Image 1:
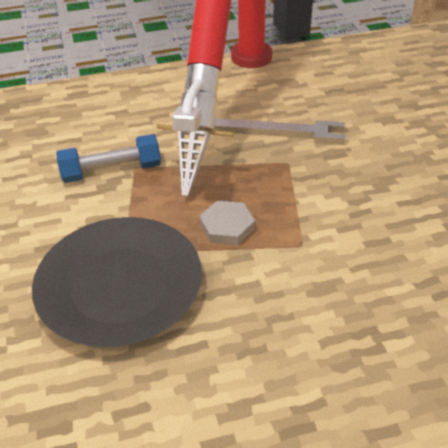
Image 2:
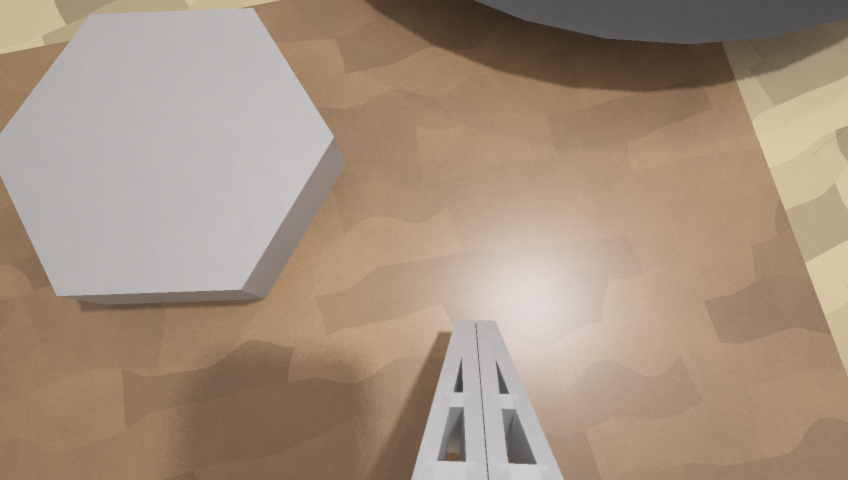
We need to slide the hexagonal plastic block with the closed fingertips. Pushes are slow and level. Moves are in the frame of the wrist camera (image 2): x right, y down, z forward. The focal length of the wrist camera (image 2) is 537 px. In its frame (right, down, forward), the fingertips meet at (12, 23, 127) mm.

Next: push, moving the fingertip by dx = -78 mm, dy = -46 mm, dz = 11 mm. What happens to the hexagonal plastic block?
It slides along with almost no turn.

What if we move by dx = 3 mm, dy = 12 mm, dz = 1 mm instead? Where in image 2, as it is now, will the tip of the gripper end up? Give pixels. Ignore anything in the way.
(487, 386)
